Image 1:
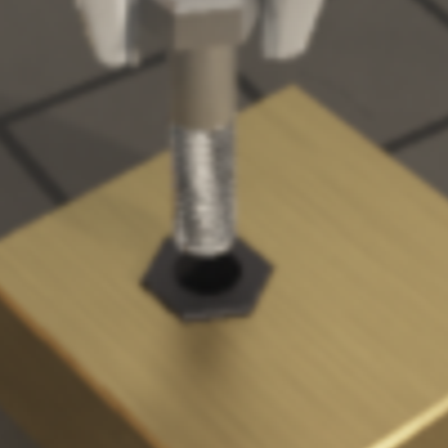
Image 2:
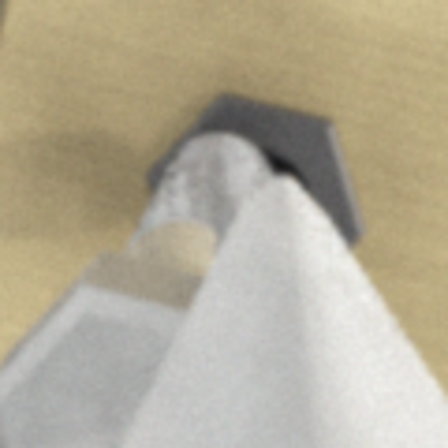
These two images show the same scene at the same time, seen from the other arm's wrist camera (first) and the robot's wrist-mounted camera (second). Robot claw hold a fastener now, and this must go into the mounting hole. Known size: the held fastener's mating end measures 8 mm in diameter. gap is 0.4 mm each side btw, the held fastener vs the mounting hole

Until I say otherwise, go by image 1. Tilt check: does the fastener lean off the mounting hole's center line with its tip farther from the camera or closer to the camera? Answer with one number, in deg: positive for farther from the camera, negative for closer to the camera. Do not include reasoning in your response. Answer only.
-0.5
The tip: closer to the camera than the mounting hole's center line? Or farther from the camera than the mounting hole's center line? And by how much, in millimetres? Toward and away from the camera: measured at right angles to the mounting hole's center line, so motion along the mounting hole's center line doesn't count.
3 mm farther
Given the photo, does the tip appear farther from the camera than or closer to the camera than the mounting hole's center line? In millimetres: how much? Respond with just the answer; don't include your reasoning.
3 mm farther
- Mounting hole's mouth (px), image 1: (207, 270)
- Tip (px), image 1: (204, 234)
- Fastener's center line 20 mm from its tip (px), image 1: (201, 105)
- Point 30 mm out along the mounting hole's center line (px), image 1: (207, 75)
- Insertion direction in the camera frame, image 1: [-0.01, 0.63, 0.77]
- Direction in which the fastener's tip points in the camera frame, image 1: [0.01, 0.64, 0.77]
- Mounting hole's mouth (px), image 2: (254, 207)
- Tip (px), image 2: (219, 186)
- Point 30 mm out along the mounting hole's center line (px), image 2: (212, 388)
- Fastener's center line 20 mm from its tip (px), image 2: (180, 293)
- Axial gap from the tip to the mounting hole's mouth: 3 mm
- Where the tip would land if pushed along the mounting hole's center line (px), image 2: (223, 173)
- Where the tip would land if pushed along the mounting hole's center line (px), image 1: (204, 252)
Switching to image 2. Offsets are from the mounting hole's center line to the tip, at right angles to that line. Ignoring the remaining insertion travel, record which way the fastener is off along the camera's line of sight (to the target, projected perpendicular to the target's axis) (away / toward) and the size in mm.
Toward, 2 mm
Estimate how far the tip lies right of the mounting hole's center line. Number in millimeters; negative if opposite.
-3
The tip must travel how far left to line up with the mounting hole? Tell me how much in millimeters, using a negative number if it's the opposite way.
-3
